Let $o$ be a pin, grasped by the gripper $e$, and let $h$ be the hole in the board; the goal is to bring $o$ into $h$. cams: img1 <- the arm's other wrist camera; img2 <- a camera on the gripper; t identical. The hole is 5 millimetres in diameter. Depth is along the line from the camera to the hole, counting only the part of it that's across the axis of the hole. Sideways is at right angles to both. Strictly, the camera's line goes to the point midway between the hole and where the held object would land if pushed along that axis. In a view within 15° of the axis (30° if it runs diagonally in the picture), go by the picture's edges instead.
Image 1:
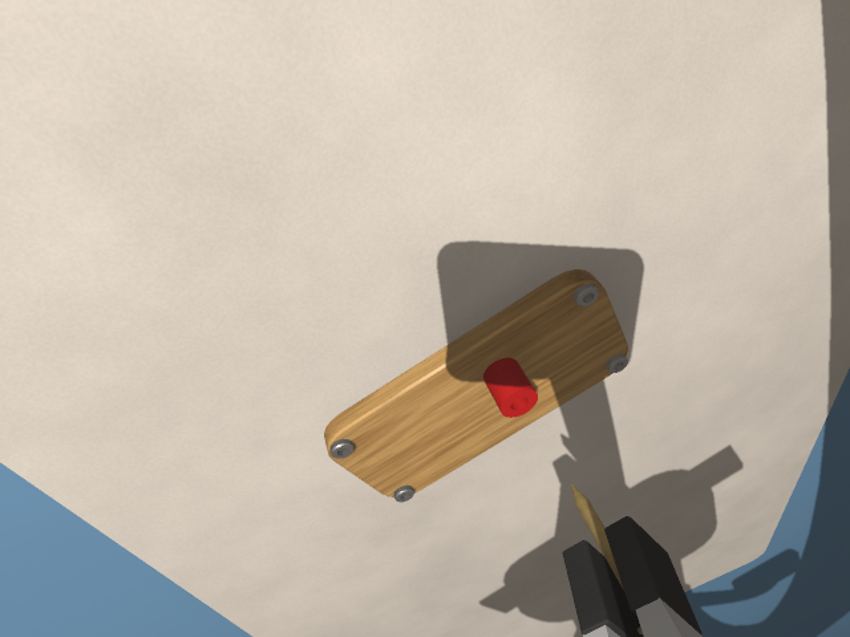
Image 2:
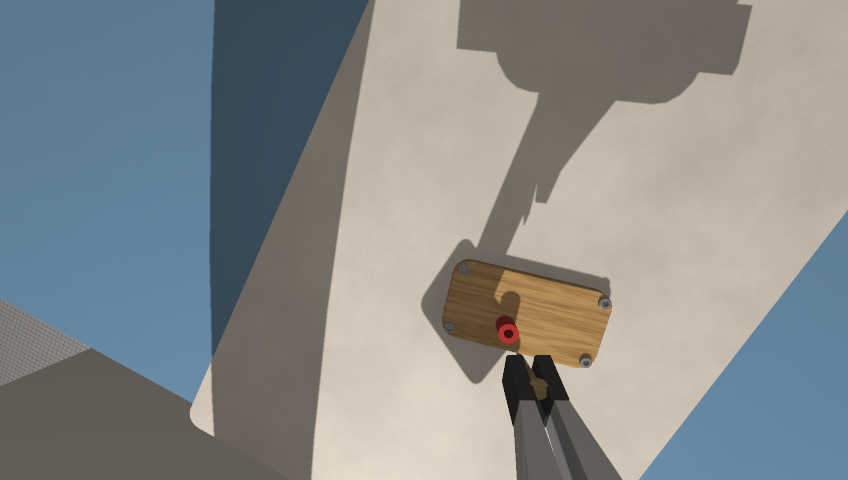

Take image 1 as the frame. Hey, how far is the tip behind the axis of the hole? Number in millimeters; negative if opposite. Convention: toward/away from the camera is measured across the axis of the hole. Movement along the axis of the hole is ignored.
2

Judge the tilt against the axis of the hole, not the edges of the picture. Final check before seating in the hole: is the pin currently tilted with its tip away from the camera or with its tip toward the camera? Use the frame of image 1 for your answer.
It is tilted with its tip 6° toward the camera.
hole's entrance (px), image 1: (519,403)
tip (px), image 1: (571,484)
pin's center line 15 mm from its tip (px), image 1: (606,544)
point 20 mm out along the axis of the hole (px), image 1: (554,465)
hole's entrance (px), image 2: (508,333)
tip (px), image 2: (517,353)
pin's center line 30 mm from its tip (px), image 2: (536,385)
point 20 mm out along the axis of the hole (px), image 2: (515,352)
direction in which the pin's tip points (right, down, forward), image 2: [0.06, -0.04, 1.00]
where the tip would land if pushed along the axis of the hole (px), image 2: (507,329)
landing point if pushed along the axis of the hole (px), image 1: (525,405)
